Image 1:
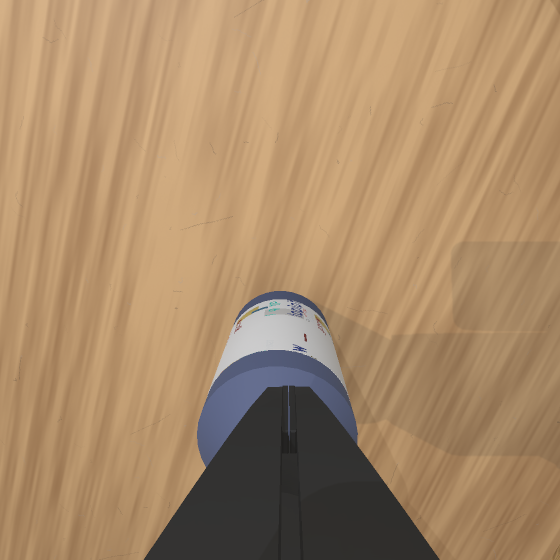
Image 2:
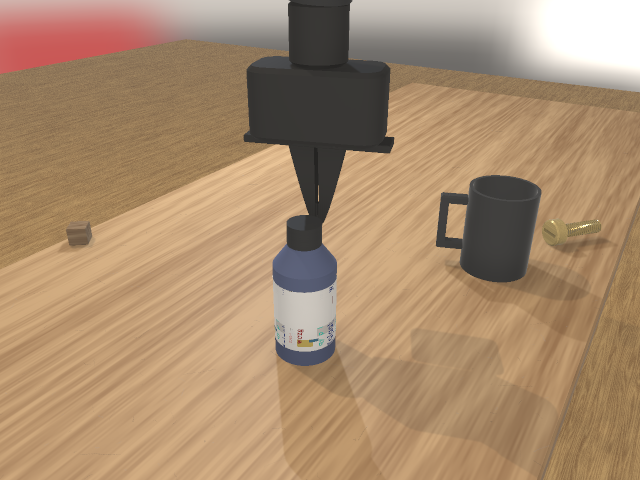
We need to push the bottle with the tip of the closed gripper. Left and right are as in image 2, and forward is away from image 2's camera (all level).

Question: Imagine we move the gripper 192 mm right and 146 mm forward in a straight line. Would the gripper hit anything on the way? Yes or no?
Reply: No
